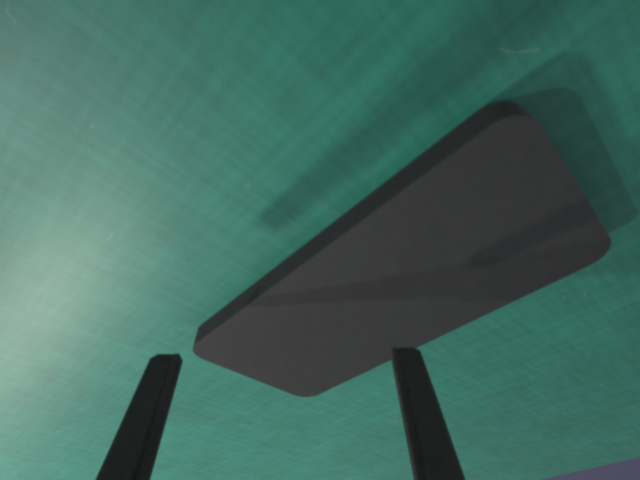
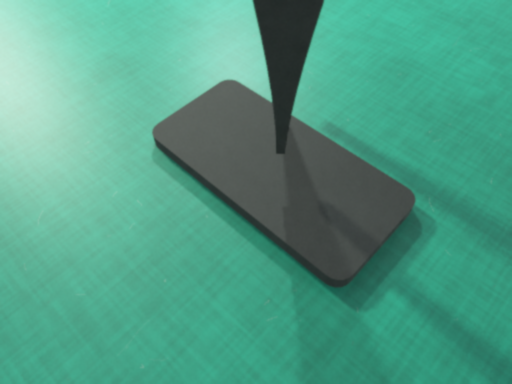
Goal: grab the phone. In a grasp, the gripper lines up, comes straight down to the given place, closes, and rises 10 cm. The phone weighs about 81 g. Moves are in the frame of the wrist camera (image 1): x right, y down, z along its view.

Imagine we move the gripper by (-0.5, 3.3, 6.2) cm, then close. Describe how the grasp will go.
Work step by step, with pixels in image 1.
Open fingertips: (218, 382) and (356, 378)
Their height above the table: 0.5 cm
Way in: clear.
The fingers overlap it by 0.4 cm from their tips.
They meet a corner or a slope.
That's too steep for friction to hold.
Answer: It slips out as the fingers close.
